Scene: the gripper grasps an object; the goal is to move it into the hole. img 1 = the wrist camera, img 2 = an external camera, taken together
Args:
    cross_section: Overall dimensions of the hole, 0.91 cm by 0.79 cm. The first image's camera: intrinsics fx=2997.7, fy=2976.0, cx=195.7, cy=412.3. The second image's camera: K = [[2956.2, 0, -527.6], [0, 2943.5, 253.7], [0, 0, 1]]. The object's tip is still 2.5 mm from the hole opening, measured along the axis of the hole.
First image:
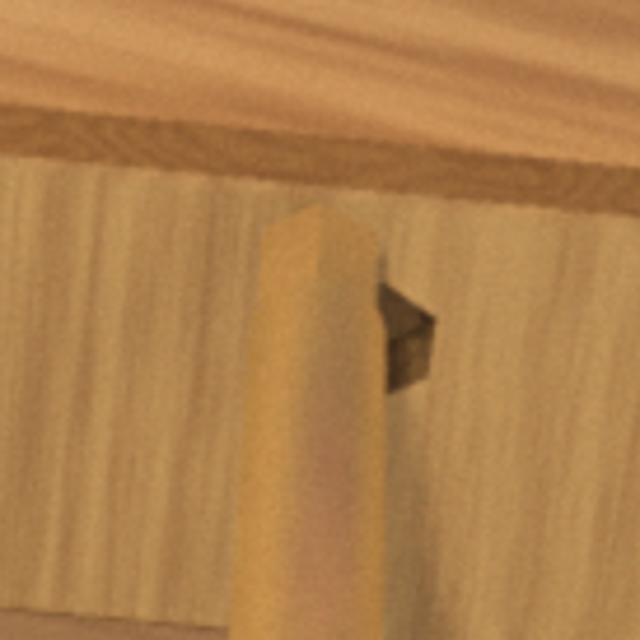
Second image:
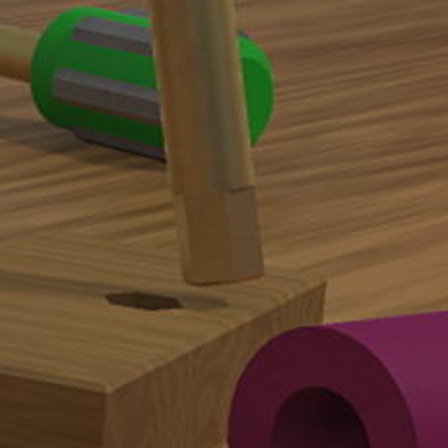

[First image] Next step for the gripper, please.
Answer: Tilt the object's tail end 4° right and 13° toward the camera, pivoting on its tip. Turn it 6° clockwise, as seen from its tail end. Shift the object 3.1 mm right and 7.7 mm away from the camera. Then guide it straight in.
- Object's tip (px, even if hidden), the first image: (319, 254)
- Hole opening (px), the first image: (375, 342)
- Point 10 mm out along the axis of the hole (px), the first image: (382, 395)
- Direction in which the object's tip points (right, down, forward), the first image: [0.05, -0.57, 0.82]
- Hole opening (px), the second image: (143, 301)
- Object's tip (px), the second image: (223, 281)
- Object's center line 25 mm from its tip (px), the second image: (195, 48)
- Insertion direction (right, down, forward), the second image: [-0.05, 0.98, 0.21]
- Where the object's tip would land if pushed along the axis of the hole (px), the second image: (221, 304)
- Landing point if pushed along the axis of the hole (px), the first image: (318, 242)

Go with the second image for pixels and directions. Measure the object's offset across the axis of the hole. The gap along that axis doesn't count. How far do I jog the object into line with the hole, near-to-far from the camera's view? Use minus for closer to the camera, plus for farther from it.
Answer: -2.3 mm

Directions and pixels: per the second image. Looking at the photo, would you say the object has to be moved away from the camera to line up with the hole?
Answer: No

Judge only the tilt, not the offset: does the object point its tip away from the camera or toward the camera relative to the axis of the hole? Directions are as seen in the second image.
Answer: Toward
